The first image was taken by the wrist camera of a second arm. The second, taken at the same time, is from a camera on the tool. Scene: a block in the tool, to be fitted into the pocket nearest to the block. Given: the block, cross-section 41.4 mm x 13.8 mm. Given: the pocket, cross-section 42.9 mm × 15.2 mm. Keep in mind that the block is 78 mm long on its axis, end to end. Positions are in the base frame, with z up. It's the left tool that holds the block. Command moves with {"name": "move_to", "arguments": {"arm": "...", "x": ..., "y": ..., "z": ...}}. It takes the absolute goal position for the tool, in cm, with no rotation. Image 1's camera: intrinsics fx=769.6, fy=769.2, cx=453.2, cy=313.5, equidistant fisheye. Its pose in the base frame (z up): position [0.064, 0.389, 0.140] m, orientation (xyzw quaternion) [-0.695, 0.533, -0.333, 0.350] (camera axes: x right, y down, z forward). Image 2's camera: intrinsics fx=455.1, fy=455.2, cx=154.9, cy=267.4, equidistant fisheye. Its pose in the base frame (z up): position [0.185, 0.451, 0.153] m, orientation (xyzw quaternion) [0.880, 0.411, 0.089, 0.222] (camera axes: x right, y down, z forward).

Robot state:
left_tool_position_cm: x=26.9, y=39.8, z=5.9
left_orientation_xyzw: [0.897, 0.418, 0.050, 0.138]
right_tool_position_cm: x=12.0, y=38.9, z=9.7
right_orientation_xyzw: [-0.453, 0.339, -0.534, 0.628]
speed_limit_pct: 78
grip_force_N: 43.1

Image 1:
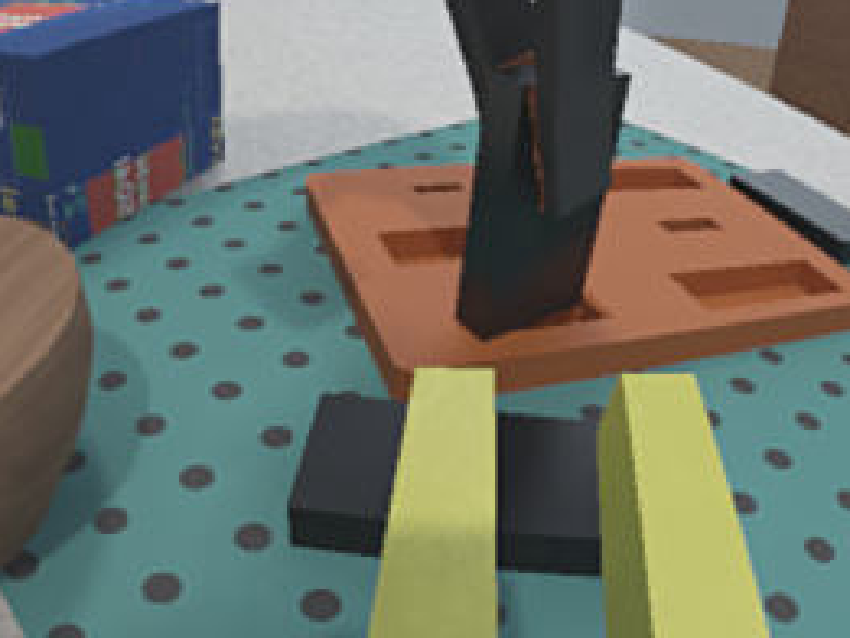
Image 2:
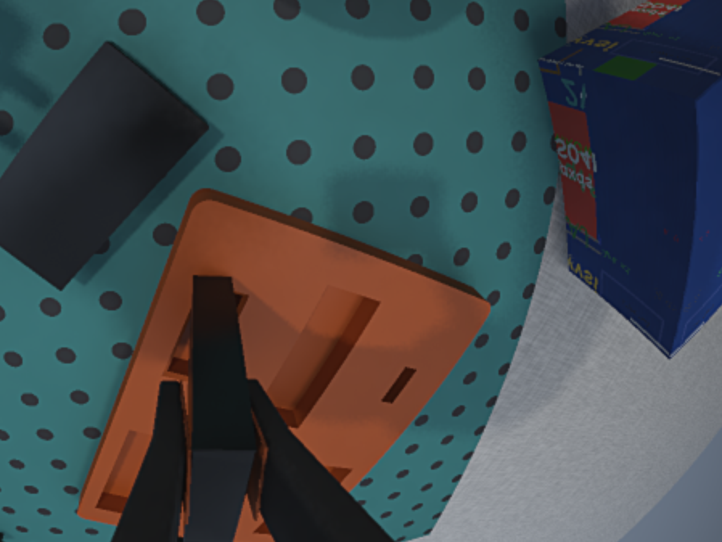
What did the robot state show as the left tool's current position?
x=26.9, y=39.8, z=5.9
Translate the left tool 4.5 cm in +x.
{"name": "move_to", "arguments": {"arm": "left", "x": 31.4, "y": 39.8, "z": 5.9}}
